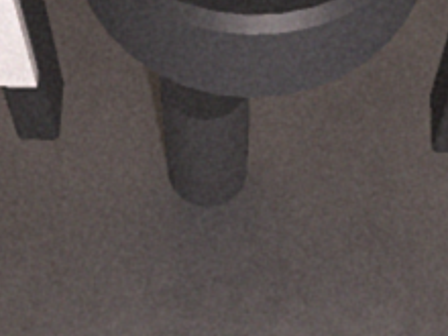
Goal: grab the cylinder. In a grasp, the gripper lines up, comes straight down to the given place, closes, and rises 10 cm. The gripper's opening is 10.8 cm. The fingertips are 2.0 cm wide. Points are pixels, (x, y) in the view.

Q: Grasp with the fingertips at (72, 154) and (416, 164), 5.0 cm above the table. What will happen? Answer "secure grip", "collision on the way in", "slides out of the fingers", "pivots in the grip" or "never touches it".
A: slides out of the fingers
